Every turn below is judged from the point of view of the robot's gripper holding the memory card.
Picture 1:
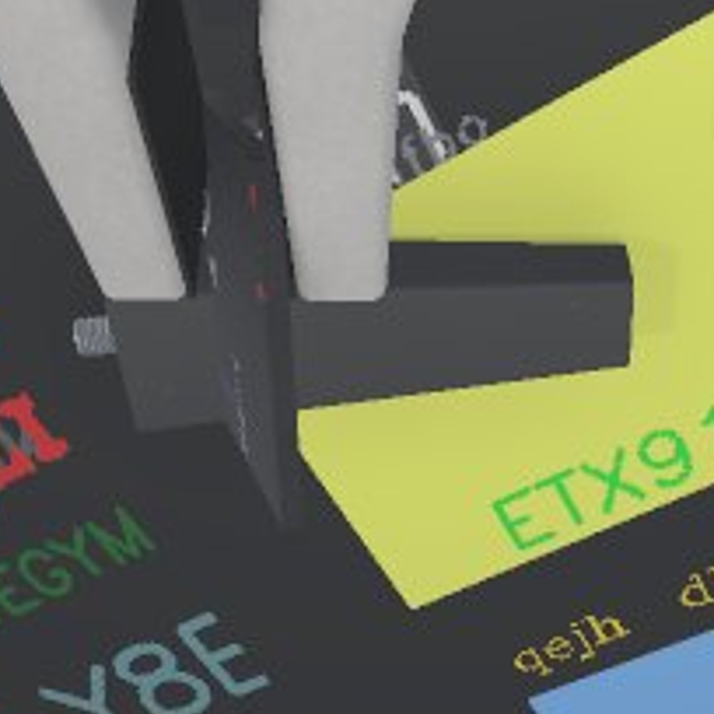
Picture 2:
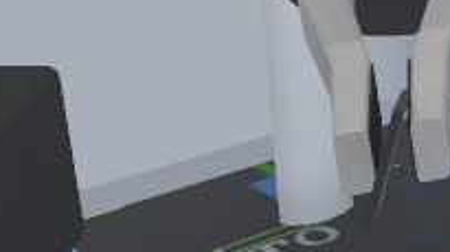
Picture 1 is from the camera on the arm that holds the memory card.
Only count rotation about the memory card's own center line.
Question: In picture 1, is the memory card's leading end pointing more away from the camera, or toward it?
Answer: away

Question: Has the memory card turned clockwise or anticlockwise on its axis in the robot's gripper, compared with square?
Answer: anticlockwise
